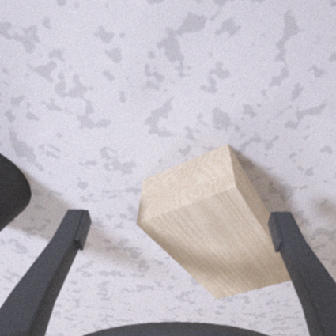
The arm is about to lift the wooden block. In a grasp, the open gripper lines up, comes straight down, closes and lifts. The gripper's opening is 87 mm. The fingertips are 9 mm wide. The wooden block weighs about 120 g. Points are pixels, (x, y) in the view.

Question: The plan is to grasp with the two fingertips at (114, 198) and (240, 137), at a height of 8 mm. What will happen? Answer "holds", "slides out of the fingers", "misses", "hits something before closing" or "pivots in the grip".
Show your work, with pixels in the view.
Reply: Way in: clear.
The fingers overlap it by 26 mm from their tips.
They meet a corner or a slope.
That's too steep for friction to hold.
Answer: slides out of the fingers
